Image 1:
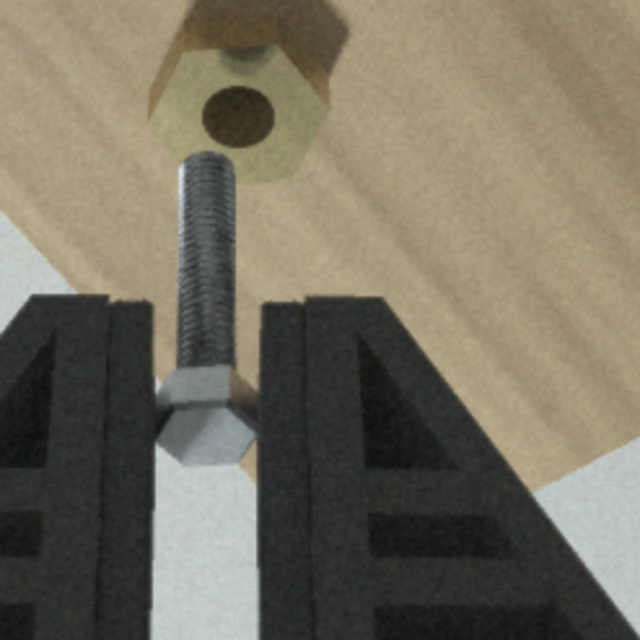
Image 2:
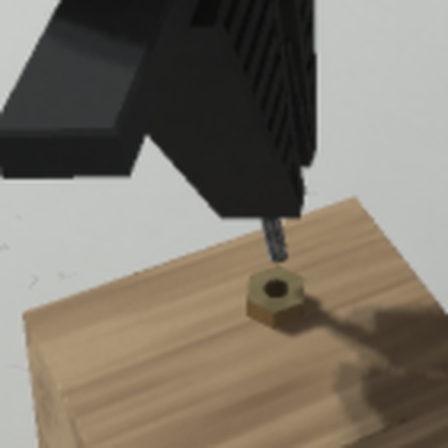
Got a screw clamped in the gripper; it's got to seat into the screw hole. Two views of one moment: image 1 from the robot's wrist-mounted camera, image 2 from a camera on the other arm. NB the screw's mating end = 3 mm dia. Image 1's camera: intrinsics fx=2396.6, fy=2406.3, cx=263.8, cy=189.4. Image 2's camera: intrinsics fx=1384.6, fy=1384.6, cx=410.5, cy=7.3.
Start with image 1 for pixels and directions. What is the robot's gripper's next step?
Swing the screw's back end 11° toward the viewer, pivoting on its tip. Move the screw 0.0015 m to the right. Then slide it straight in.
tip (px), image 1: [207, 169]
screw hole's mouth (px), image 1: [238, 117]
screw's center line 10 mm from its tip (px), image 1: [206, 310]
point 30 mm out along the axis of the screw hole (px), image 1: [229, 481]
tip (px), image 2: [278, 257]
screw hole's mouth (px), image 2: [276, 288]
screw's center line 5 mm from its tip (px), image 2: [273, 233]
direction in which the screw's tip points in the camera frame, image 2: [0.11, 0.81, 0.57]
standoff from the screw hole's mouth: 0.0053 m
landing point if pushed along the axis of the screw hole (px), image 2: [278, 281]
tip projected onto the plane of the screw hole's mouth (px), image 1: [209, 116]
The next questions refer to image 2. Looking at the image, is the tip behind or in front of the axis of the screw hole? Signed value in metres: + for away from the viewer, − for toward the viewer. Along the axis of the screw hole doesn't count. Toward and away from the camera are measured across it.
0.0015
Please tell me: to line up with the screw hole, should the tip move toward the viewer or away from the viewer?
toward
